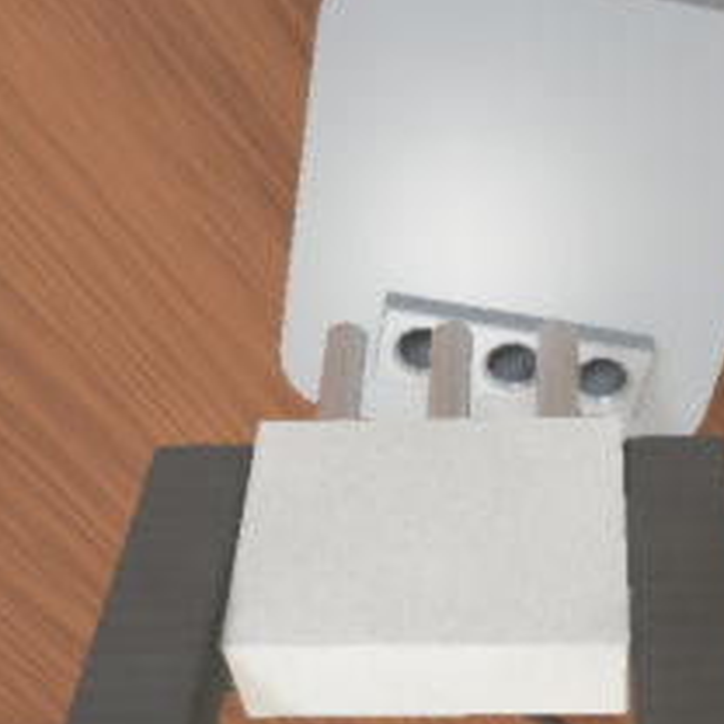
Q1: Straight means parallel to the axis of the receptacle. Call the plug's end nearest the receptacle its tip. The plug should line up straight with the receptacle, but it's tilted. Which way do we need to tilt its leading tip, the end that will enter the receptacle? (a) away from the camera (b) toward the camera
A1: a
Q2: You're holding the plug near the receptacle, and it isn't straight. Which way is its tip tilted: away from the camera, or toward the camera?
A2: toward
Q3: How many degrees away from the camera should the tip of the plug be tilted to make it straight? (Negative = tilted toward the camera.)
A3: 11°
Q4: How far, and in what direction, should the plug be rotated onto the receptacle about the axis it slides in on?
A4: 13 degrees clockwise
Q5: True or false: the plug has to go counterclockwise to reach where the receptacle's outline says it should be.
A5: False.
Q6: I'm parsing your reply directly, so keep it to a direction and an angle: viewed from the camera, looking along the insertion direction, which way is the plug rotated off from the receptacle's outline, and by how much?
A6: counterclockwise 13°
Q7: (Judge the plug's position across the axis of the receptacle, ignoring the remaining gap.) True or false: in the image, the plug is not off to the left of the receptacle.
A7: False
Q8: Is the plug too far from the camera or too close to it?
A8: Too close to the camera, by 18.9 mm.
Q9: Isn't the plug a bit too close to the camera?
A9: Yes
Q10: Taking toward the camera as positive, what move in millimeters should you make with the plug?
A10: -18.9 mm
